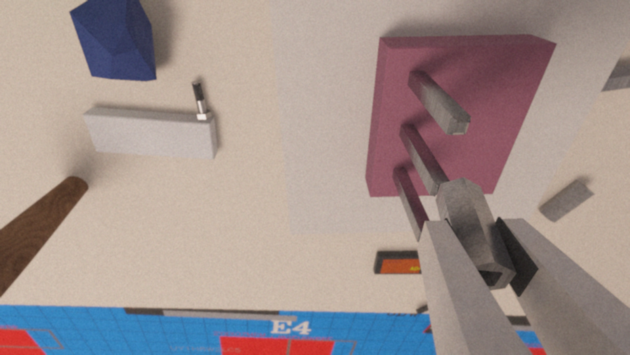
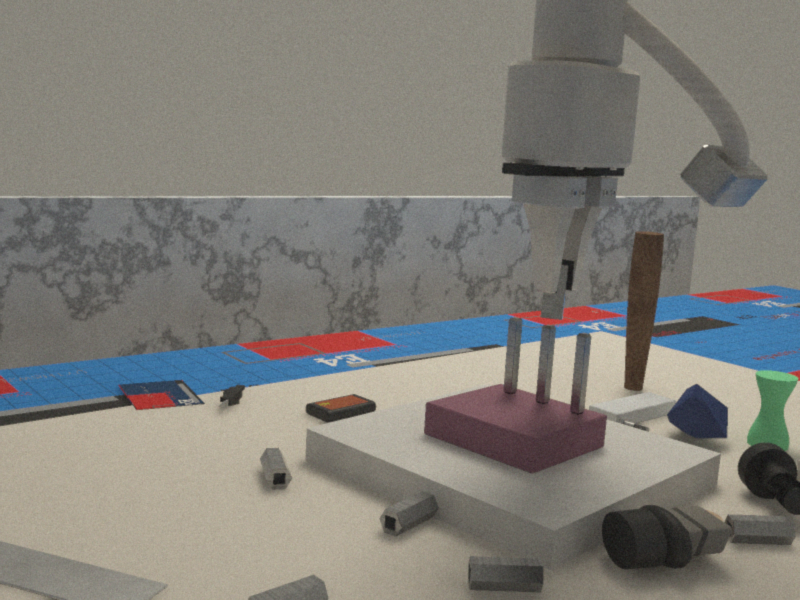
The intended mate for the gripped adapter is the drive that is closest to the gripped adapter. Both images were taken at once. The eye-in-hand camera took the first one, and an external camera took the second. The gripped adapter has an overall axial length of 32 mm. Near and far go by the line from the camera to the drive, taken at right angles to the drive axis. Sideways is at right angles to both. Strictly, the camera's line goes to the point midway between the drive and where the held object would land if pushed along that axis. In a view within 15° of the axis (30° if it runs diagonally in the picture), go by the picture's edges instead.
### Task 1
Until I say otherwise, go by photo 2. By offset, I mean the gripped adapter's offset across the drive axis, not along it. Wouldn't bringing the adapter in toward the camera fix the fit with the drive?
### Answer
No
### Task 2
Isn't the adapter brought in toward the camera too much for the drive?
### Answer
Yes
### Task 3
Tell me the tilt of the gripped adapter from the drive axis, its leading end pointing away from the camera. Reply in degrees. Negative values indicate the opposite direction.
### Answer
-9.9
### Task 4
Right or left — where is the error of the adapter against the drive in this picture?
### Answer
Right
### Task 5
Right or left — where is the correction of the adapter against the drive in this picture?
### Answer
Left
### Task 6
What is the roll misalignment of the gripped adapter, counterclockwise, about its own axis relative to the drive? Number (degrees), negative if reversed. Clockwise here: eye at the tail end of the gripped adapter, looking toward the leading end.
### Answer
0.6
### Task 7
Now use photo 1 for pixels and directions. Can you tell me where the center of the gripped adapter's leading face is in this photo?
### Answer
(457, 192)
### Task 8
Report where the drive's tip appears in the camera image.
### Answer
(441, 191)
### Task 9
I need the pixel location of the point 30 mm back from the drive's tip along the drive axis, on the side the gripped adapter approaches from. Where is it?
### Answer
(480, 259)
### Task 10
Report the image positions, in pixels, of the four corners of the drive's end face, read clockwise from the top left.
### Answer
(435, 185), (450, 185), (446, 196), (432, 197)
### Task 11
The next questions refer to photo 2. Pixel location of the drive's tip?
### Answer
(549, 325)
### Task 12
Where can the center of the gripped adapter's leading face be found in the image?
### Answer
(551, 318)
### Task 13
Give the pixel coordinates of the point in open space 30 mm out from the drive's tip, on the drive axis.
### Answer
(553, 275)
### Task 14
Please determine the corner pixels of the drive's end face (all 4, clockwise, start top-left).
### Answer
(543, 324), (548, 324), (555, 325), (550, 326)
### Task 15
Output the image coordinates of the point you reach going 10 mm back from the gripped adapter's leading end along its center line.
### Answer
(553, 301)
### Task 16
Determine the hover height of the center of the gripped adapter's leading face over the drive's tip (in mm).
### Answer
4.9 mm
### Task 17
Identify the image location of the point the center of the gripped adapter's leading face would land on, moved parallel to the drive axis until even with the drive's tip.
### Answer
(550, 326)
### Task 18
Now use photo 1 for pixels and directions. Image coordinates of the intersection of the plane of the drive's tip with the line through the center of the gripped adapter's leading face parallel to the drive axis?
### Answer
(451, 183)
